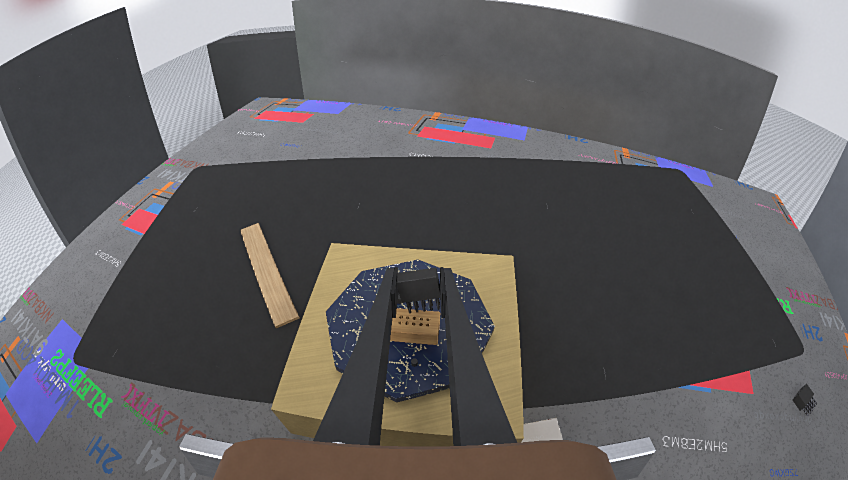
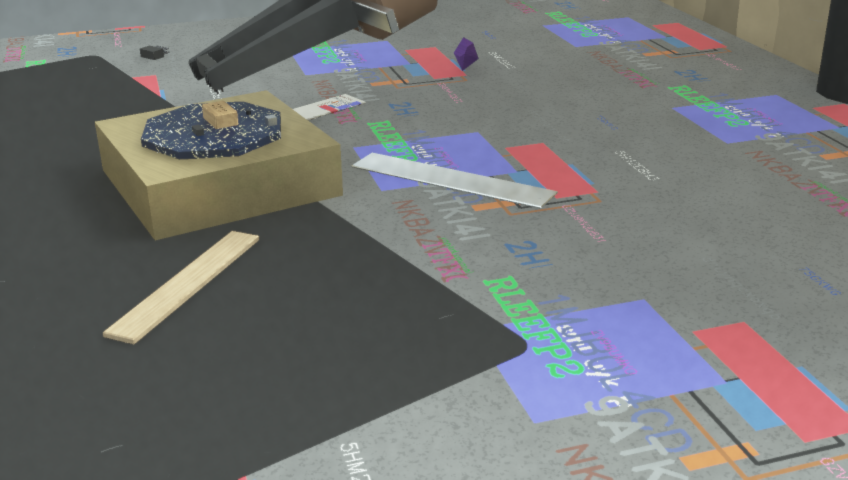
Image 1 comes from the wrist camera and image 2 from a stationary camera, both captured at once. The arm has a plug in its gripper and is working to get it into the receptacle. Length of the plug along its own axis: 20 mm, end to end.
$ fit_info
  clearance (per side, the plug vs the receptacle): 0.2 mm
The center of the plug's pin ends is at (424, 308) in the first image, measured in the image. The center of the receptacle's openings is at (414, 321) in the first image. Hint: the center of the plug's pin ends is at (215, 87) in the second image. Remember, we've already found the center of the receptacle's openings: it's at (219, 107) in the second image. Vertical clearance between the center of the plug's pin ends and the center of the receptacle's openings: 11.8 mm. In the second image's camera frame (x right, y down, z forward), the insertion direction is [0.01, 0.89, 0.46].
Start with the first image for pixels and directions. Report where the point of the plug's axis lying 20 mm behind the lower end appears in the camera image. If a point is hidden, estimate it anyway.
(416, 274)
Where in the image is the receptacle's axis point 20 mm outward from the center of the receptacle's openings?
(413, 296)
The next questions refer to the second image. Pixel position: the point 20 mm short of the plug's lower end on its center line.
(207, 61)
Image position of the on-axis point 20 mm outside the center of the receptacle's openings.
(215, 78)
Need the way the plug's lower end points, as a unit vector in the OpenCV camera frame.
[0.09, 0.72, 0.69]
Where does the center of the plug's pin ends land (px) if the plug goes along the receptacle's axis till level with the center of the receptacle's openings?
(217, 105)
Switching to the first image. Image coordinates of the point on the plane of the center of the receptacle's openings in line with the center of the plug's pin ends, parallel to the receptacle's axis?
(424, 322)
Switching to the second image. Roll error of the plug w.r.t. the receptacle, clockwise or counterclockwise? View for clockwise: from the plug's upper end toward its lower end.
counterclockwise
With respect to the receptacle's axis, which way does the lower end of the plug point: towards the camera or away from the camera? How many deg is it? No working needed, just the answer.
away, 15°
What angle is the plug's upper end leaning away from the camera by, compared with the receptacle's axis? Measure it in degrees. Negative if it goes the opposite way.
-15
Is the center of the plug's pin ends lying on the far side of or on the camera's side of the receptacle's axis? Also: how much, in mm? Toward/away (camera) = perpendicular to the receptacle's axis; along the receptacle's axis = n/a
far side, 5 mm
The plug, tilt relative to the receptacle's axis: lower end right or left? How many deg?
right, 8°
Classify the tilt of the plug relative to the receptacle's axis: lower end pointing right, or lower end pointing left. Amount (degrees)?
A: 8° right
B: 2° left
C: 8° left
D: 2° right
A
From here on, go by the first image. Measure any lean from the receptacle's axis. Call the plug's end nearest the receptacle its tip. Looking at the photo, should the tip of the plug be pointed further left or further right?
It should be pointed further left.
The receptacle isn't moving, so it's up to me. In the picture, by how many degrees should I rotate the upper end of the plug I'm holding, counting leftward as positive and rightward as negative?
-10°
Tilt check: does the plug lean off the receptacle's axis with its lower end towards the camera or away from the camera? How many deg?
towards, 14°
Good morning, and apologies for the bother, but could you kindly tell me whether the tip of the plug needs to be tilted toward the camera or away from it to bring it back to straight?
Away
